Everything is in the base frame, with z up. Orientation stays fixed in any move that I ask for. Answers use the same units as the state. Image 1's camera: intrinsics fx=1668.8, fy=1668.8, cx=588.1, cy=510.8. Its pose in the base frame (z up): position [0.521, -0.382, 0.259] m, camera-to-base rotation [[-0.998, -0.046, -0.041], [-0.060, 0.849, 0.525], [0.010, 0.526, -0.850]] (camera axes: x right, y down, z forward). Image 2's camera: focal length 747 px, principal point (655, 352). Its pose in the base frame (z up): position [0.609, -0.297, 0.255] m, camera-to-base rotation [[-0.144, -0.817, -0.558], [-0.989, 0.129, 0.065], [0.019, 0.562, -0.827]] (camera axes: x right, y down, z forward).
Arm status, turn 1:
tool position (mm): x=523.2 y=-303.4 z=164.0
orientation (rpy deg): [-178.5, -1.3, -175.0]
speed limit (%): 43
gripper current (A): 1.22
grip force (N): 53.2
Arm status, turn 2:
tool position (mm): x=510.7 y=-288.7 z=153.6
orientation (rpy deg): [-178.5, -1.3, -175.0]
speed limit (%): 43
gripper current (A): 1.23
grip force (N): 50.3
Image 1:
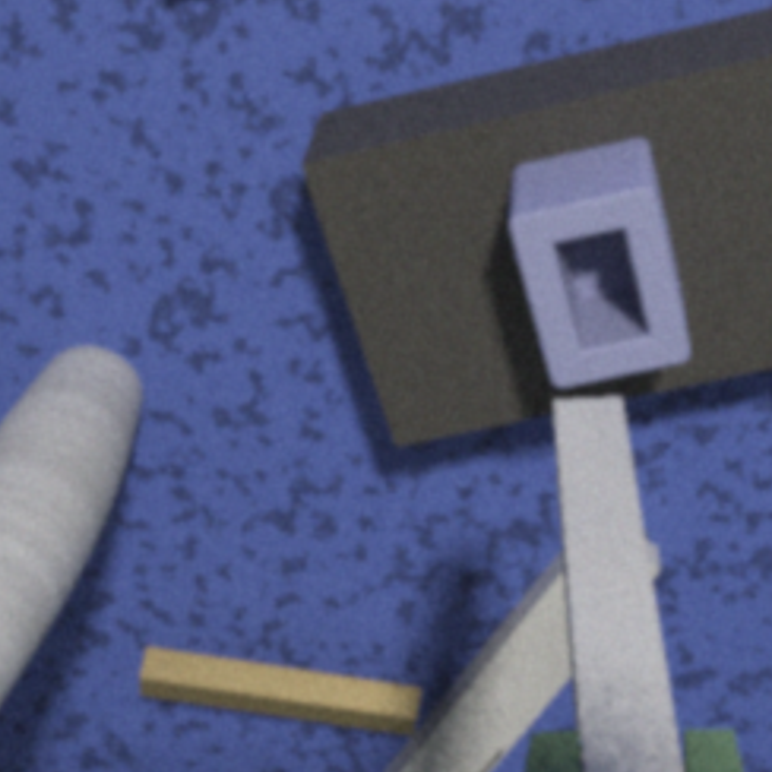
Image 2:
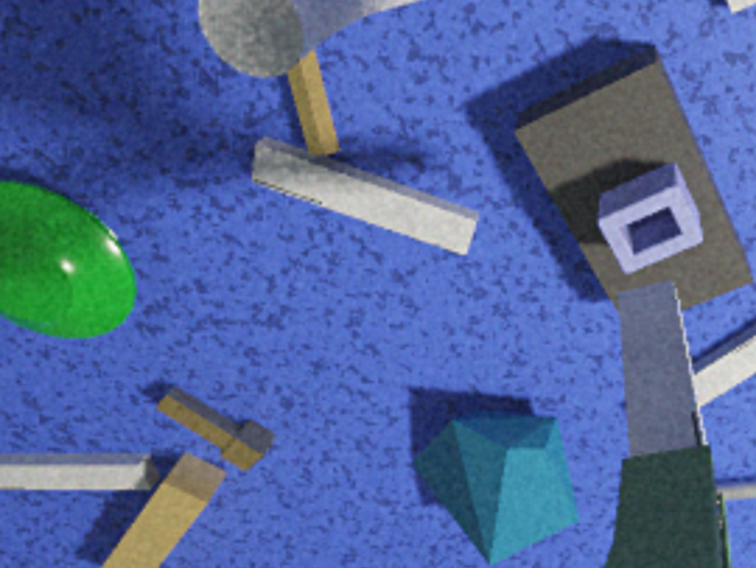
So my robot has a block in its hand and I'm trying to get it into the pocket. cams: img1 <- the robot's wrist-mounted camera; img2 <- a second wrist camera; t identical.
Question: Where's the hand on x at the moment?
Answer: 510.7

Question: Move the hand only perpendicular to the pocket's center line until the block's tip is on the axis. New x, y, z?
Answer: x=508.5 y=-289.4 z=153.6

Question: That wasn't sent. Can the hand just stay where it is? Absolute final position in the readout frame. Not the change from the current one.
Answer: x=510.7 y=-288.7 z=153.6

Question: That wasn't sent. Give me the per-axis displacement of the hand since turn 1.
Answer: x=-12.5 y=14.7 z=-10.4
